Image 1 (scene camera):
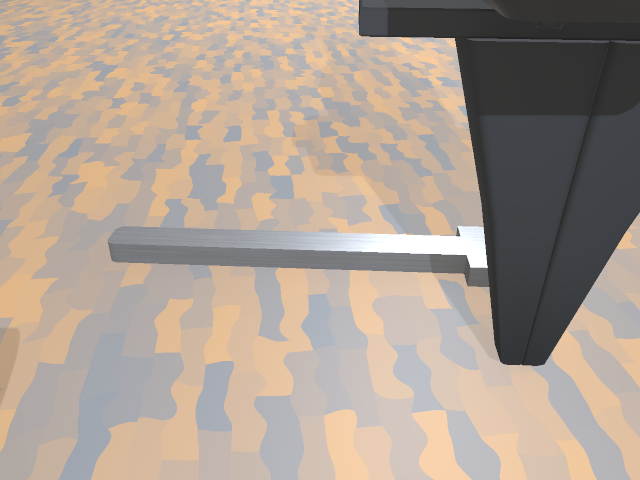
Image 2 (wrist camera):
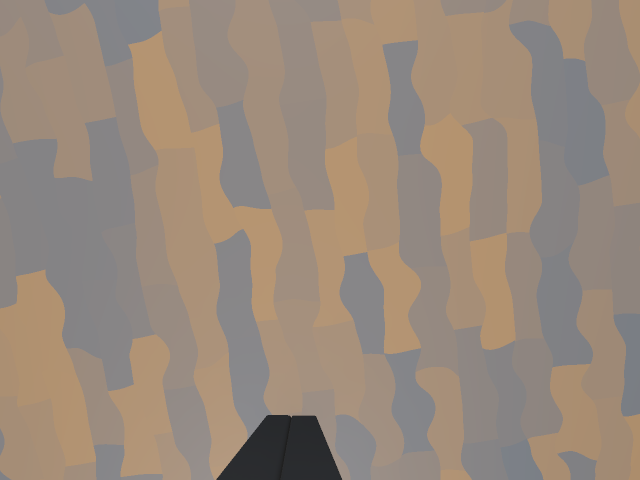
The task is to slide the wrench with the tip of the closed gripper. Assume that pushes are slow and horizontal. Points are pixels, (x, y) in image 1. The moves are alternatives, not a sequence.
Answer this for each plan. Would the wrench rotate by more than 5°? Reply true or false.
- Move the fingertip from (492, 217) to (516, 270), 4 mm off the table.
true
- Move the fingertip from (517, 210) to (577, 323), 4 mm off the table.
true
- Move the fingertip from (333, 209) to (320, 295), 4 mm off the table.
true
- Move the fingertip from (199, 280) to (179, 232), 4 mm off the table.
true
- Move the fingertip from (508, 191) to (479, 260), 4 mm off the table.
true
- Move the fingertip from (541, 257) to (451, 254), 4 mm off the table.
false
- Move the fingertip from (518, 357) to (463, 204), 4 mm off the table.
true
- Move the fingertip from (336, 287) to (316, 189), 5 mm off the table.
true
